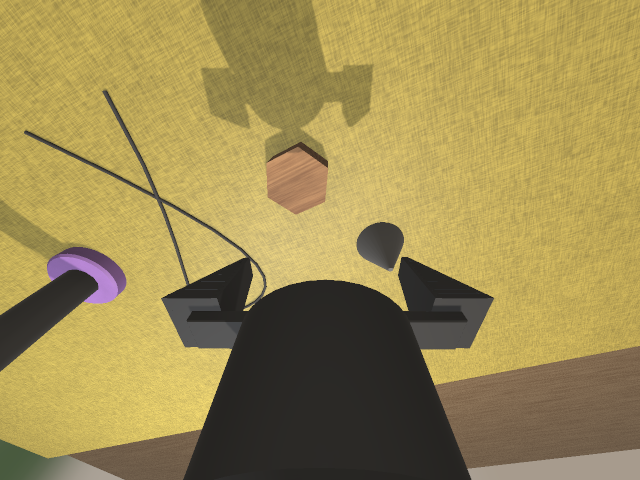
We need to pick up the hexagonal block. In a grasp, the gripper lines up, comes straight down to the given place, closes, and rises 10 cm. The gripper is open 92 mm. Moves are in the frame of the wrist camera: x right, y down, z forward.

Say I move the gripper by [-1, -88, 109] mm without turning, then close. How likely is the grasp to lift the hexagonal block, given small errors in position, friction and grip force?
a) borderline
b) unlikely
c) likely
b

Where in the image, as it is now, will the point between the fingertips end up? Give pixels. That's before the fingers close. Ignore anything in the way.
[322, 174]
